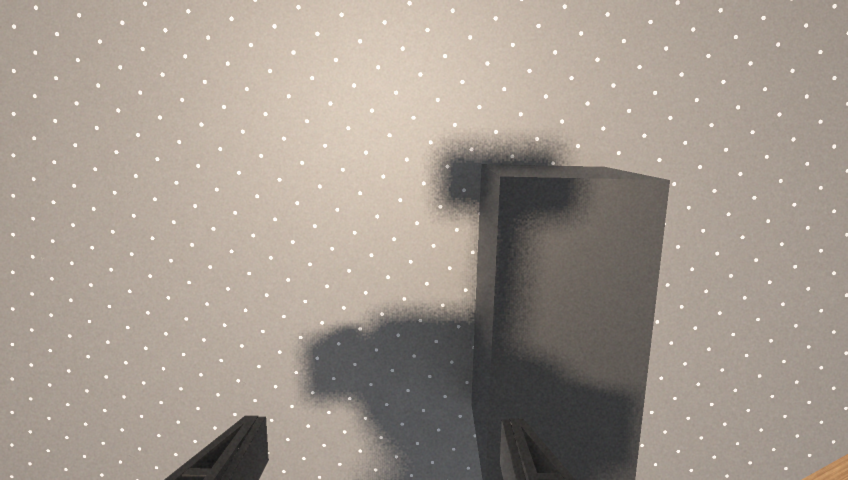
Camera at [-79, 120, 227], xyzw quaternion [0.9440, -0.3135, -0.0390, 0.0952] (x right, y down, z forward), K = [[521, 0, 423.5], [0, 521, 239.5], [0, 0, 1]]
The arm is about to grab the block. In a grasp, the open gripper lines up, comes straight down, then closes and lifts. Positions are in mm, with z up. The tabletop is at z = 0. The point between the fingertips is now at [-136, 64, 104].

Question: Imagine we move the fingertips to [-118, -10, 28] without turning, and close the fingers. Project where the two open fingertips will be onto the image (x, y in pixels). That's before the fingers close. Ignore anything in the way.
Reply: [469, 438] and [614, 440]

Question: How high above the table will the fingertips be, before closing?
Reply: 28 mm

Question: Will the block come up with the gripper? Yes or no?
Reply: Yes
